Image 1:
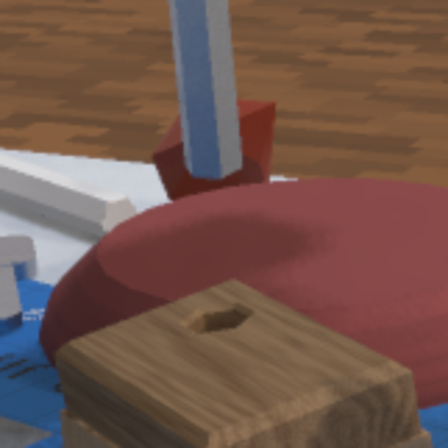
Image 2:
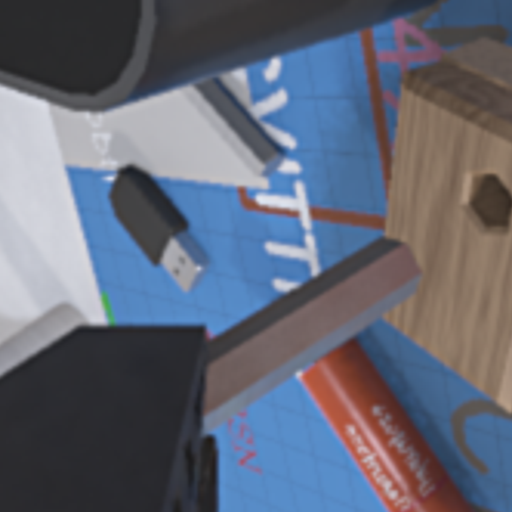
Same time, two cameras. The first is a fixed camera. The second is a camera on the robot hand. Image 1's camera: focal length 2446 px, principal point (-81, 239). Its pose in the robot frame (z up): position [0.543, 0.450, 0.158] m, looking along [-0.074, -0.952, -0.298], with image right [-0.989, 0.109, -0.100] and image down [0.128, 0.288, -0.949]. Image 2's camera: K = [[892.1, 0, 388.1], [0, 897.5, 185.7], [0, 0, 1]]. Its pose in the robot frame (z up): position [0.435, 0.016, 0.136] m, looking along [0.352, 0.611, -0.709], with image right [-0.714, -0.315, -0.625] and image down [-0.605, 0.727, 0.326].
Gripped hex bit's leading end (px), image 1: (214, 169)
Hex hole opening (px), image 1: (217, 317)
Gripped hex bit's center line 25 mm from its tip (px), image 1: (199, 16)
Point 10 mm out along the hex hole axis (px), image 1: (205, 258)
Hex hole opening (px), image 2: (487, 202)
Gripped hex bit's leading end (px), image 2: (401, 262)
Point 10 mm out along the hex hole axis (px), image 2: (443, 221)
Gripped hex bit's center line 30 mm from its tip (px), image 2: (222, 377)
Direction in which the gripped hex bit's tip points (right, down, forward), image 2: [0.70, -0.39, 0.60]
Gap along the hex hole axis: 23.2 mm
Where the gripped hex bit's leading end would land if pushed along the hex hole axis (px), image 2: (509, 212)
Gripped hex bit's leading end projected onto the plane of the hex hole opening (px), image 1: (240, 307)
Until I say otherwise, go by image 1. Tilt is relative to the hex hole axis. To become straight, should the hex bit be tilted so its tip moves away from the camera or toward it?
It should be tilted so its tip moves toward the camera.
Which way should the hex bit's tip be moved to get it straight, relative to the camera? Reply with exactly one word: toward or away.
toward
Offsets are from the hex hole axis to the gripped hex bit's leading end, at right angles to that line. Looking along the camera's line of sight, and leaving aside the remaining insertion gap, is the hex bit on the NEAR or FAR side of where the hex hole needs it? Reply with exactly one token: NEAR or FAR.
FAR
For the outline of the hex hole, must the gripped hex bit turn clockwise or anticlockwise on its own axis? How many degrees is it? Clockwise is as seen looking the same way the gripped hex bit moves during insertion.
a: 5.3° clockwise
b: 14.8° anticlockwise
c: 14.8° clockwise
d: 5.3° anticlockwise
b
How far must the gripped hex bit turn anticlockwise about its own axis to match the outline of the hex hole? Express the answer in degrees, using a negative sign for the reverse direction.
14.8
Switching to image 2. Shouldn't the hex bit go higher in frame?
Yes
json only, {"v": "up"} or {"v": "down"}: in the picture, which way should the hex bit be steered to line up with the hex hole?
{"v": "up"}
